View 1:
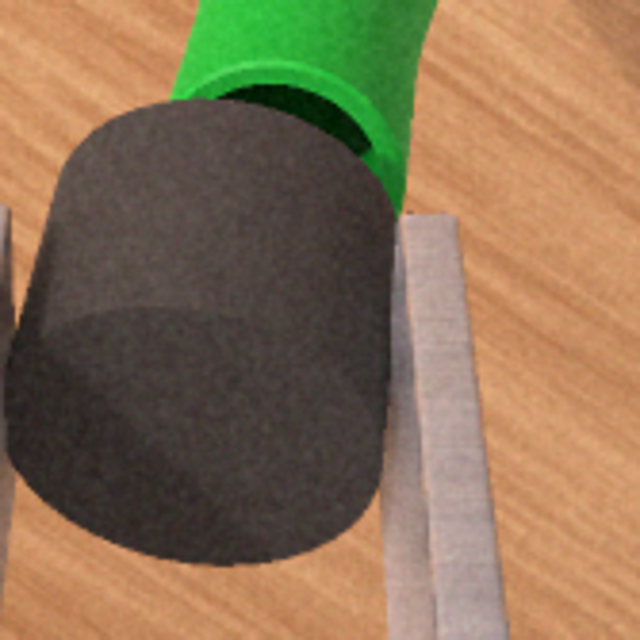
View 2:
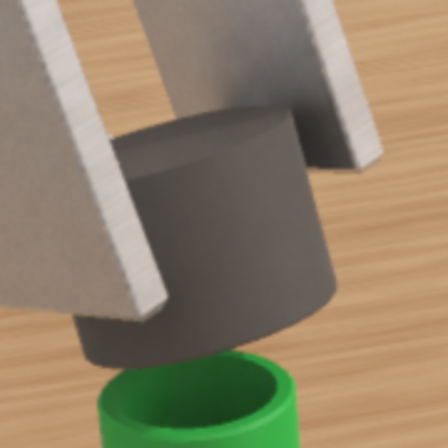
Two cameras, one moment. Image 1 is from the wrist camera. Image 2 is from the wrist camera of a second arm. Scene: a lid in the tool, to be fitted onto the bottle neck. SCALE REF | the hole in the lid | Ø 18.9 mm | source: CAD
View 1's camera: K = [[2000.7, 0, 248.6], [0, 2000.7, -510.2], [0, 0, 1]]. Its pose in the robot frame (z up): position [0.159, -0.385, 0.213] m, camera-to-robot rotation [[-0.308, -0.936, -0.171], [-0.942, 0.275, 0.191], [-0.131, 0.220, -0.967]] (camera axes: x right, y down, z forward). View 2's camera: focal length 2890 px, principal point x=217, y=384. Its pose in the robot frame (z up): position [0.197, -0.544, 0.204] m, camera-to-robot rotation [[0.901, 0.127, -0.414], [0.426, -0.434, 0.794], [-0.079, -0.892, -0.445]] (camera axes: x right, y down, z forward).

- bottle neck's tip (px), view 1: x=277, y=179
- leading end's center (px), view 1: x=226, y=224
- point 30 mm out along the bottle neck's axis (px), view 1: x=210, y=493
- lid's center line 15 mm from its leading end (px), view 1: x=189, y=428
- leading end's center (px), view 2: x=211, y=322
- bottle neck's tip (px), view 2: x=196, y=391
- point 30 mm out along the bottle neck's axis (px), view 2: x=165, y=62
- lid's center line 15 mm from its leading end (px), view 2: x=163, y=156
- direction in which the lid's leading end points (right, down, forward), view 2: [0.27, 0.93, 0.26]
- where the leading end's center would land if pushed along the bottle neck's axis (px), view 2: x=216, y=378
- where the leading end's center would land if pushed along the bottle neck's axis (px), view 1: x=237, y=178
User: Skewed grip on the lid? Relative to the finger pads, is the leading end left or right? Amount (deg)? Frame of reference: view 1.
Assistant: right, 7°
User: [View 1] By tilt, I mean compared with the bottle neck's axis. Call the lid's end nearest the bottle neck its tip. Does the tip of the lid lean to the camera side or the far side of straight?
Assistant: It leans to the camera side, by 15°.
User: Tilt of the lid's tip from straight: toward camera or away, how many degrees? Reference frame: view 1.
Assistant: Toward, 15°
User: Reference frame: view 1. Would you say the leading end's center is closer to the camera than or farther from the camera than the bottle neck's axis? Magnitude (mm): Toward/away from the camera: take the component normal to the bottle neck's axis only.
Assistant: farther, 1 mm
